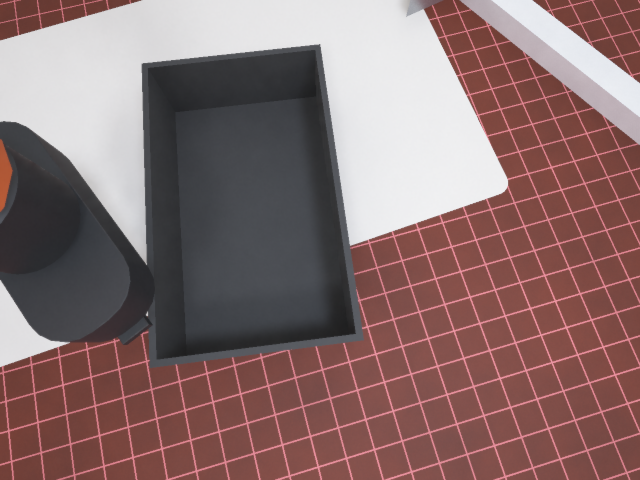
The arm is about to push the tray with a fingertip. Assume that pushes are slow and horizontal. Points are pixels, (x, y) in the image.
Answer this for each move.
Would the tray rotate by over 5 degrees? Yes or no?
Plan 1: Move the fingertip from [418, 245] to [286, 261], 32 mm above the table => Yes
